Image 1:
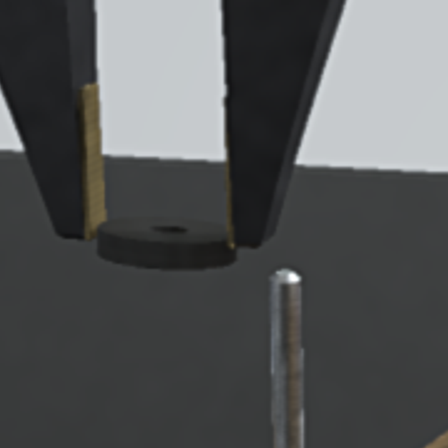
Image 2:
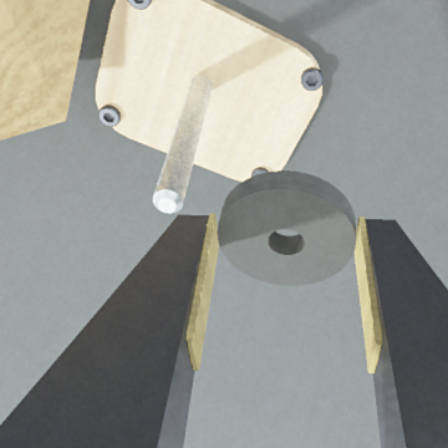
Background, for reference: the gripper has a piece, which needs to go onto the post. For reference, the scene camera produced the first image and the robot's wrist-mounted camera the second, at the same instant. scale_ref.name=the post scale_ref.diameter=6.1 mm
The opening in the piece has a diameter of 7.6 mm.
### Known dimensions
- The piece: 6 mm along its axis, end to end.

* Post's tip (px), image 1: [284, 272]
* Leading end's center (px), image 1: [167, 256]
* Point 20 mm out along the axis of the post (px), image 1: [282, 175]
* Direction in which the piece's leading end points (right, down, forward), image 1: [-0.10, 0.98, 0.20]
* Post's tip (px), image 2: [166, 205]
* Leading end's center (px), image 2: [288, 223]
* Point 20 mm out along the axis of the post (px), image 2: [146, 275]
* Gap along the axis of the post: 1 mm
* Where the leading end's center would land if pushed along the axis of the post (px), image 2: [288, 218]
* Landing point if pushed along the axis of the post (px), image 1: [168, 263]
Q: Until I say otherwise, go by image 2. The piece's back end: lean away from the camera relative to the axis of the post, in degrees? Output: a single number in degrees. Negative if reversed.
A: 5
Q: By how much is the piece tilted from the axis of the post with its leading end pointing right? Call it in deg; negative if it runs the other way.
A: 3
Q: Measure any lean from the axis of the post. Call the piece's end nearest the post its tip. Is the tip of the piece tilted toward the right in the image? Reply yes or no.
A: yes
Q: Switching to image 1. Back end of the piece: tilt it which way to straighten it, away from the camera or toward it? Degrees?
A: Toward the camera, 3°
